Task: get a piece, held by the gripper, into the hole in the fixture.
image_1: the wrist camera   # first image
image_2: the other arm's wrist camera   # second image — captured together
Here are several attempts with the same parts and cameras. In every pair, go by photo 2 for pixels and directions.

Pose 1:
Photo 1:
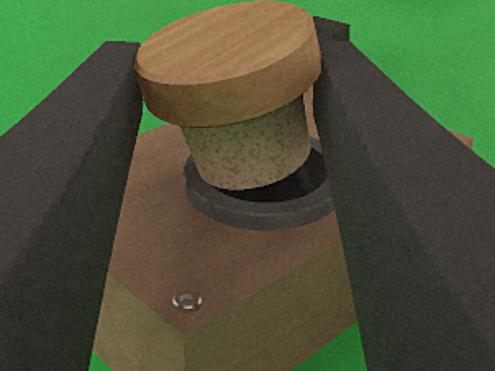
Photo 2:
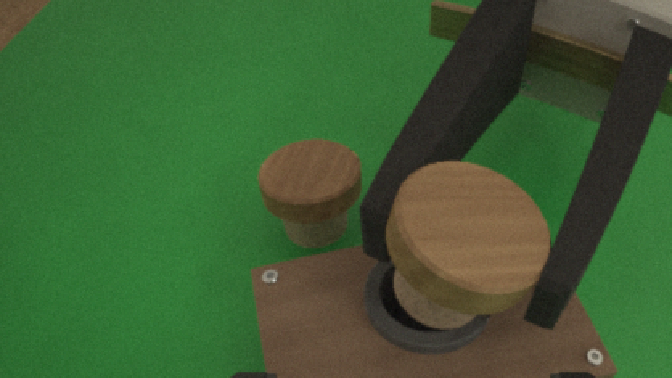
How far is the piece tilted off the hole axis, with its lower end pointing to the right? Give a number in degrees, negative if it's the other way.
-13
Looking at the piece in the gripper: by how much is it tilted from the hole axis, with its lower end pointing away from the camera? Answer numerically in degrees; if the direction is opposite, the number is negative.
4
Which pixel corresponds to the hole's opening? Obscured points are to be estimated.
[429, 290]
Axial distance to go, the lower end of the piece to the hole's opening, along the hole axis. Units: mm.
3.0 mm

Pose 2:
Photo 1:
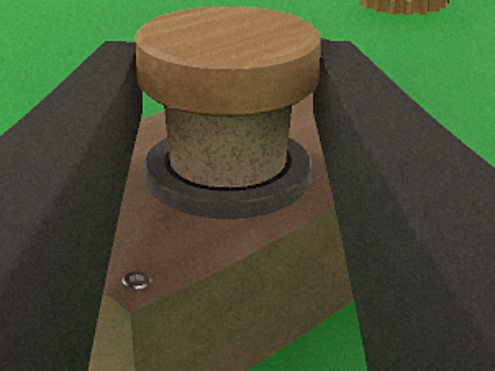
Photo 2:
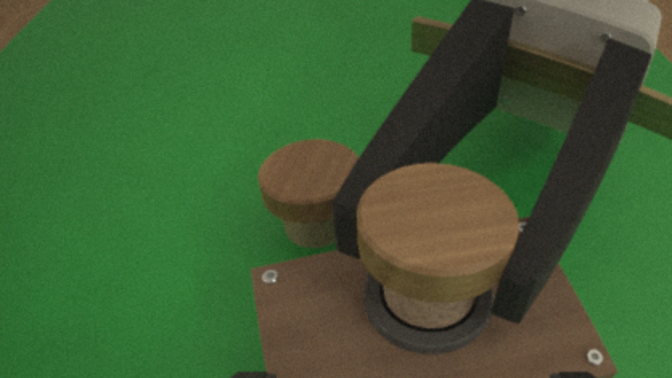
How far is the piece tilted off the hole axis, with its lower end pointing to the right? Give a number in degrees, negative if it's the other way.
0
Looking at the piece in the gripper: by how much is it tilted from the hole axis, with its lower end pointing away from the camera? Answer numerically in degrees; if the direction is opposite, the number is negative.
0
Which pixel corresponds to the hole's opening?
[429, 290]
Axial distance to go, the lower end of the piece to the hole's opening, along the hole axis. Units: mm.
0.2 mm
